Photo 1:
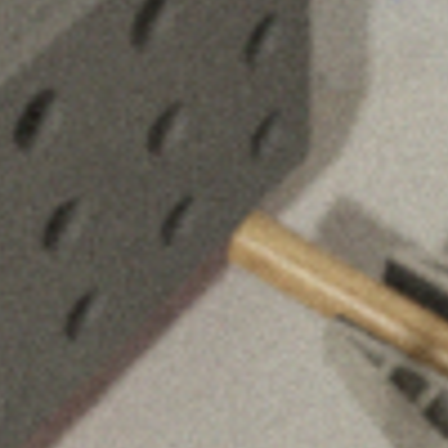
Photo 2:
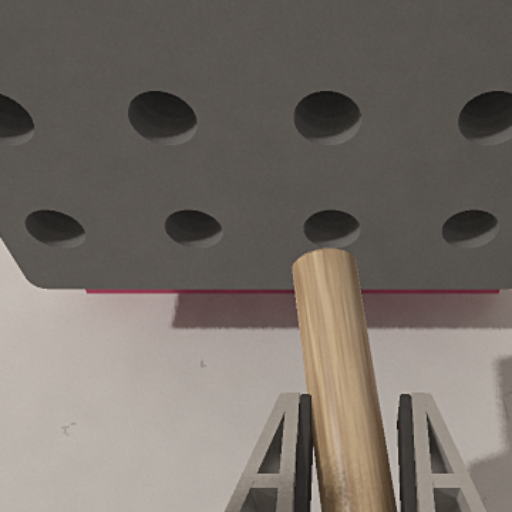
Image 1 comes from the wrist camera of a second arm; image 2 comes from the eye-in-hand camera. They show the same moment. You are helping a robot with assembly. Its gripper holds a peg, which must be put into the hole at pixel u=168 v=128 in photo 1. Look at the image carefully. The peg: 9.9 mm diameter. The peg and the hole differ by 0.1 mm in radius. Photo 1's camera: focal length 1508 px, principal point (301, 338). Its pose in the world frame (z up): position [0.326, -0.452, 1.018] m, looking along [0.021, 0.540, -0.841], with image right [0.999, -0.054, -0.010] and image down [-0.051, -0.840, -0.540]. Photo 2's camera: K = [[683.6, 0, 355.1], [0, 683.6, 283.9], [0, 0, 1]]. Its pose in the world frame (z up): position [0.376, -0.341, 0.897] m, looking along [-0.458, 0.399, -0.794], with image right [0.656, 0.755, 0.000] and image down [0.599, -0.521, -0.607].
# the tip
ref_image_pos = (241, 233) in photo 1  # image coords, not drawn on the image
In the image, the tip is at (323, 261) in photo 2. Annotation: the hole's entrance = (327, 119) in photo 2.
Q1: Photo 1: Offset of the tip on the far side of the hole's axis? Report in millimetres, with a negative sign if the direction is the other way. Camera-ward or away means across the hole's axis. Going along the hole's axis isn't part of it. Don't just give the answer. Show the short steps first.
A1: Photo 1: tip at (241, 233), hole at (168, 128)
Photo 2: tip at (323, 261), hole at (327, 119)
Let g be the gap along the axis, d the offset away from photo 1's camera, and s the offset downward in photo 1
s ≈ 8.3 mm
In photo 1 it looks 19.3 mm out along the axis: 0.88 g + 0.47 d - 0.01 s = 19.3
In photo 2 it looks 0.2 mm across the axis (right is positive): 0.55 d - 0.83 s = 0.2
Solving: g = 15.1 mm, d = 12.9 mm
Final answer: +12.9
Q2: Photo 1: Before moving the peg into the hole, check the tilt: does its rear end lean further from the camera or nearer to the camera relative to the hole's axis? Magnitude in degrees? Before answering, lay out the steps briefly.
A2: If it were straight, the peg would be seen about 66° from end-on
It's seen about 81° from end-on
Its rear end leans 81 - 66 = 15° further from the camera, so its tip points nearer to the camera
Final answer: Further, 15°
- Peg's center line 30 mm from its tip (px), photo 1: (394, 325)
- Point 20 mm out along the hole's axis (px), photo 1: (264, 187)
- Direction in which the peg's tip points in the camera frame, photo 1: [-0.85, -0.51, 0.08]
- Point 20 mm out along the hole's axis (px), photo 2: (323, 216)
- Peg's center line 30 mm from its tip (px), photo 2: (351, 455)
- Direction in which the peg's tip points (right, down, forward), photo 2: [-0.15, -0.90, 0.42]
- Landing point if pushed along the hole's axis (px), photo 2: (326, 192)
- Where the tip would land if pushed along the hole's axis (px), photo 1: (172, 190)
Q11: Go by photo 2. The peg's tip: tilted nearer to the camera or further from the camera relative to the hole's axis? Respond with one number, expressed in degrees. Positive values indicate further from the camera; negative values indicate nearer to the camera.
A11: -12
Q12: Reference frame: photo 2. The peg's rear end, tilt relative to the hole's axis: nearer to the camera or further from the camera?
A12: Further
